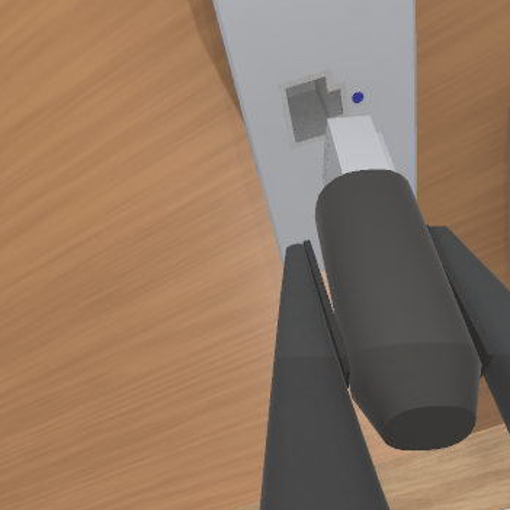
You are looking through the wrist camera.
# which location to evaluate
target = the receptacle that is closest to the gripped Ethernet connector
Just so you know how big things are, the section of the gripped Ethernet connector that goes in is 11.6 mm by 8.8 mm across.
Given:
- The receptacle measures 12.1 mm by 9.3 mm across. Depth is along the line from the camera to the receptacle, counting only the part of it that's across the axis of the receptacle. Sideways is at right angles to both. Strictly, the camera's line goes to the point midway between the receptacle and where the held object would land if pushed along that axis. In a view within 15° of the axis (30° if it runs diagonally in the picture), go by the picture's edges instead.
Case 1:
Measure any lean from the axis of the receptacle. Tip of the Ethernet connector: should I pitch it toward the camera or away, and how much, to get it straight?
Toward, 4°
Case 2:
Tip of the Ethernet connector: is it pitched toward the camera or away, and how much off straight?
Away, 4°
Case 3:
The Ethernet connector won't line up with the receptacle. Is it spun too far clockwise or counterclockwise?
It's spun 12° too far clockwise.
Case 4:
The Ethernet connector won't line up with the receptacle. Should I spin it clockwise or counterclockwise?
Spin it 12° counterclockwise.
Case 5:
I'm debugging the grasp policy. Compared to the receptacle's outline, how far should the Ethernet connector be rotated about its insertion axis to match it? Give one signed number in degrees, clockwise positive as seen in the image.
-12°
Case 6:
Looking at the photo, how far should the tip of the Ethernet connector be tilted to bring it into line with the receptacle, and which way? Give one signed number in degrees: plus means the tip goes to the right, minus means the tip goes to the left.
-4°
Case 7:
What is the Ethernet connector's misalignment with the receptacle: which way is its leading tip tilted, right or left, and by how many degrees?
Right, 4 degrees
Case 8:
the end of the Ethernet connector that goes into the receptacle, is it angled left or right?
right
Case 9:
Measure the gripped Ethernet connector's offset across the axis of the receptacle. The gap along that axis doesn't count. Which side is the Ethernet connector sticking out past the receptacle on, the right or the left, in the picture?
right
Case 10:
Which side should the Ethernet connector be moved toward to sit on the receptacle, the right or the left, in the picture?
left
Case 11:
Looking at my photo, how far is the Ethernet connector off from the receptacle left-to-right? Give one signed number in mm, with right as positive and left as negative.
+3 mm
